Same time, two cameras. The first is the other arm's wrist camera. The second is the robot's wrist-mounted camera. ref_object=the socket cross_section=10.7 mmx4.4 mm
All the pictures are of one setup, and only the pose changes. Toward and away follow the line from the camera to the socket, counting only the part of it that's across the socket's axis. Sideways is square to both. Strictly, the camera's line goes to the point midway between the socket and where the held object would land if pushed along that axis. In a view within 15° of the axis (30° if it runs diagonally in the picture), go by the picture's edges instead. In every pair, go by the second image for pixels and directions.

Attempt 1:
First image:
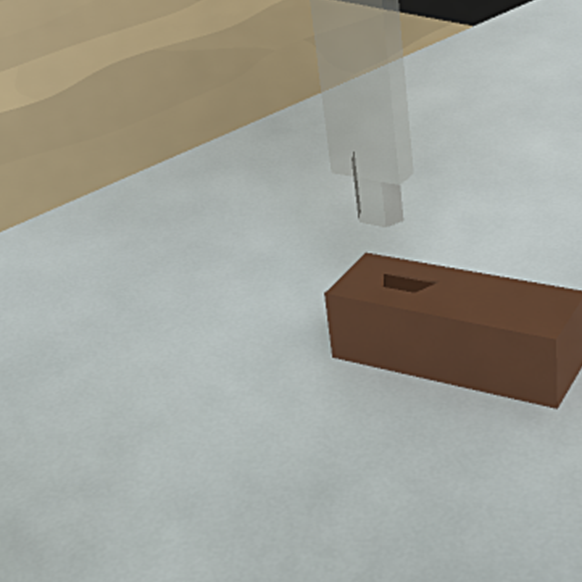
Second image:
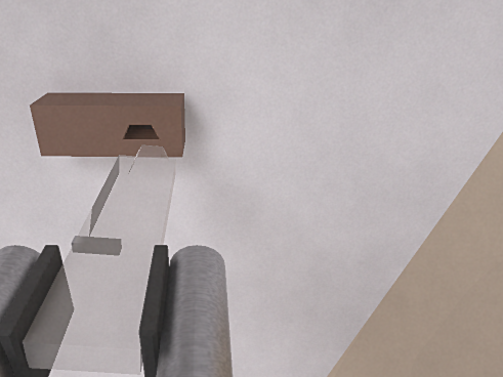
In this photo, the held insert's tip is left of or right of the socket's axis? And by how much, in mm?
Right, 5 mm

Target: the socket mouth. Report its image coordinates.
(140, 132)

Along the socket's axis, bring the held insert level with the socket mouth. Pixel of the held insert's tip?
(157, 136)

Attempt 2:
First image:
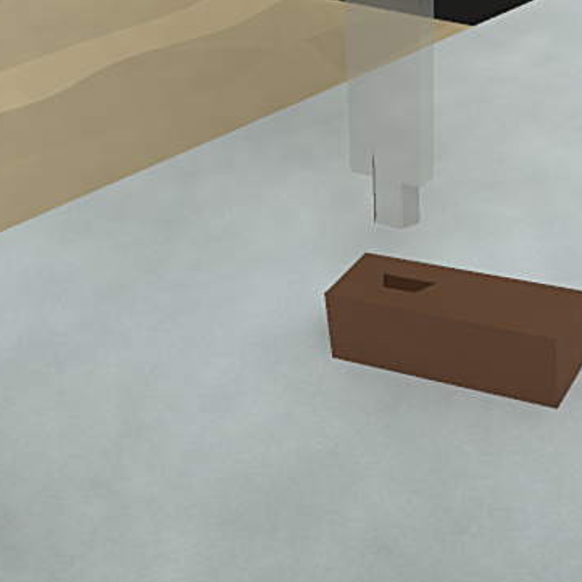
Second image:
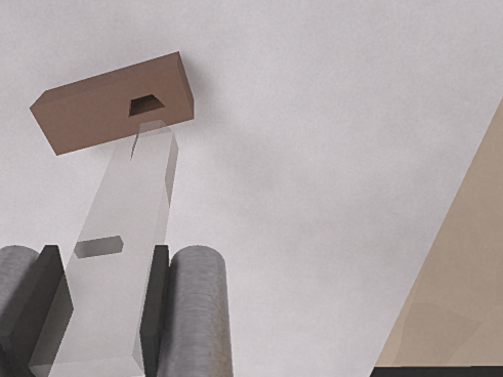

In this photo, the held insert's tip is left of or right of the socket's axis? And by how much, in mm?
Right, 4 mm

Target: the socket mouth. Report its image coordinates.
(144, 104)

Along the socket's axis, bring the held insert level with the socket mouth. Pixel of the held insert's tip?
(156, 110)

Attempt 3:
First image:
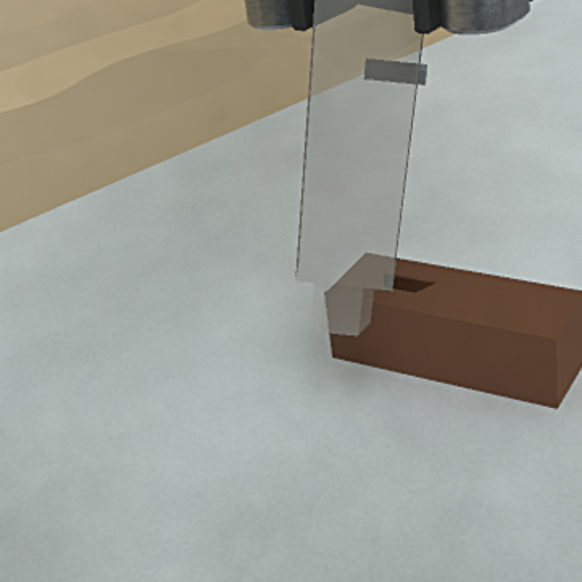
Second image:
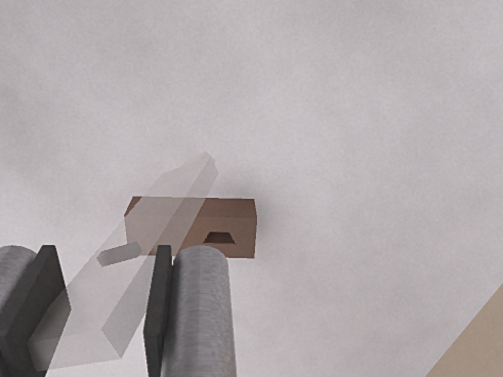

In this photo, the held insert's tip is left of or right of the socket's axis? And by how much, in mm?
Left, 8 mm

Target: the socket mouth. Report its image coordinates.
(219, 238)

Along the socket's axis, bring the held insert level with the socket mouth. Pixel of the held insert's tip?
(201, 146)

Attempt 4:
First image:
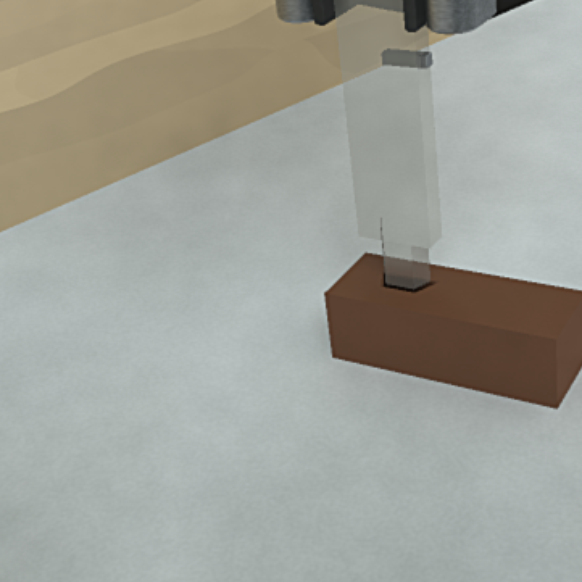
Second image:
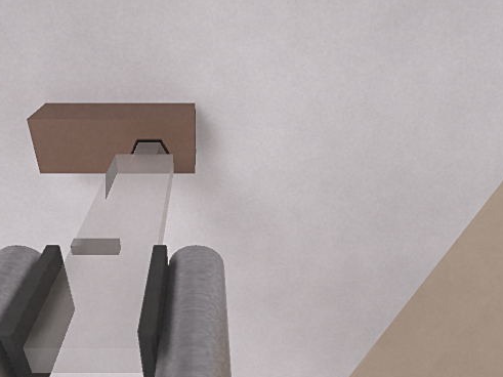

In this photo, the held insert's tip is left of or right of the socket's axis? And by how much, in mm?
0 mm

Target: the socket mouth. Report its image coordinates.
(149, 147)

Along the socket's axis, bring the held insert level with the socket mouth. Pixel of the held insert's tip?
(149, 147)
